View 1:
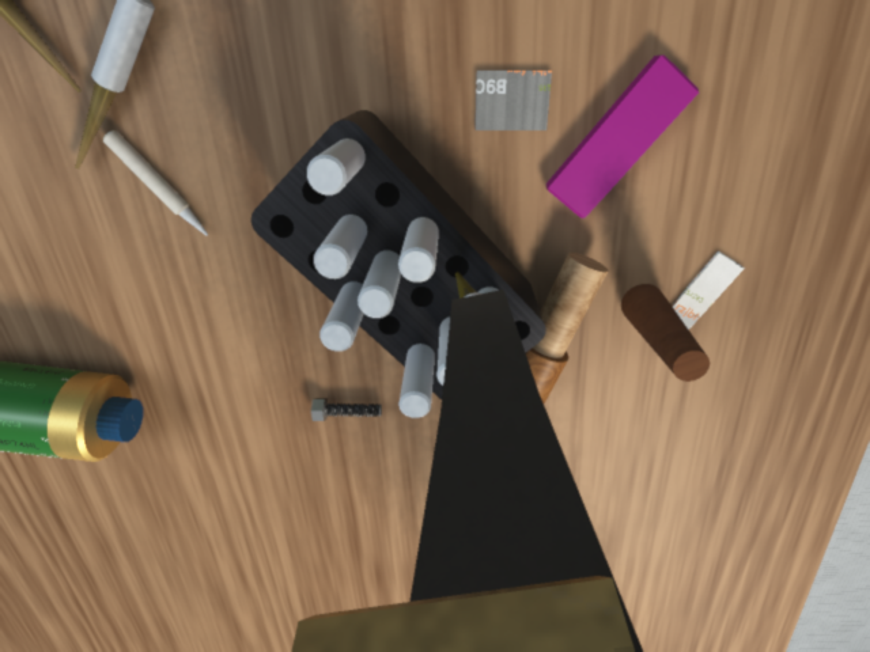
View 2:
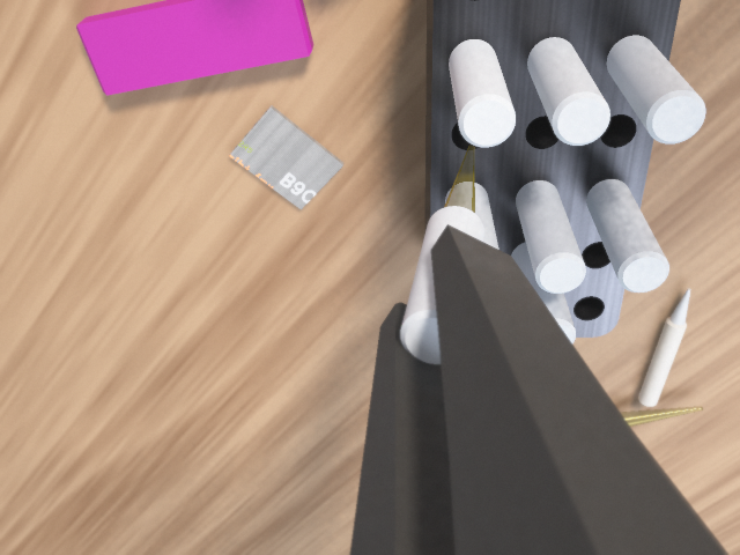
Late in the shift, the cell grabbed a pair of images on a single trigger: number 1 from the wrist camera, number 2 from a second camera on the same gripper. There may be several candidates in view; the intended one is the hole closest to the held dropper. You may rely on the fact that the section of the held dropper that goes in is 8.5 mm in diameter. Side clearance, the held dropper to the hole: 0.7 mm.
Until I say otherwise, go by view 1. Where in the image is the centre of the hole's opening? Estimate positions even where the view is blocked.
(457, 266)
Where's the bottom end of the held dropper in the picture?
(457, 274)
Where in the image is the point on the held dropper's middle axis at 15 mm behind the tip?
(462, 285)
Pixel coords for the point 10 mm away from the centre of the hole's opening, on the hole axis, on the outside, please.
(457, 275)
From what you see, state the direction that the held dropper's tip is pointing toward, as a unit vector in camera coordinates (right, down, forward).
[-0.10, -0.36, 0.93]
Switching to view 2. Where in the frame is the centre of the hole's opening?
(469, 134)
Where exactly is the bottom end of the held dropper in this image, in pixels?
(471, 147)
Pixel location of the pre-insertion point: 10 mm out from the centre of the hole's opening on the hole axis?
(472, 149)
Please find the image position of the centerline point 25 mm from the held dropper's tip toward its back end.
(463, 191)
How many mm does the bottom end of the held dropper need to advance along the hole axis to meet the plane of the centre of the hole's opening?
9 mm
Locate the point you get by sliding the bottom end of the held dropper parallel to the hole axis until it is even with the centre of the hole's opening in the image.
(468, 133)
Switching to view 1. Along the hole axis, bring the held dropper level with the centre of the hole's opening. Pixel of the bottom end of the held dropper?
(457, 266)
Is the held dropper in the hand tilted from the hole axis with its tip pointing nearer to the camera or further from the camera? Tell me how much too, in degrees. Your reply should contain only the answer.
Further, 5.5°
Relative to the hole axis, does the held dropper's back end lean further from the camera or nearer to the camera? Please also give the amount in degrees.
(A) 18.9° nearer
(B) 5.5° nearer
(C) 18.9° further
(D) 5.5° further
B
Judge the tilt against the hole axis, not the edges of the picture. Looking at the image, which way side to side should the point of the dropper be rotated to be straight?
Right
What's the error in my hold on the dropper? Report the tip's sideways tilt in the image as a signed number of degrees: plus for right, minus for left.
-7.4°
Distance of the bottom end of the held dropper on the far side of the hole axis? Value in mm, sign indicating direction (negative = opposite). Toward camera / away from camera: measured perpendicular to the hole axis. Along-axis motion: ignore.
0
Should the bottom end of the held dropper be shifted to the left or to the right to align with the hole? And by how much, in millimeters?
0 mm
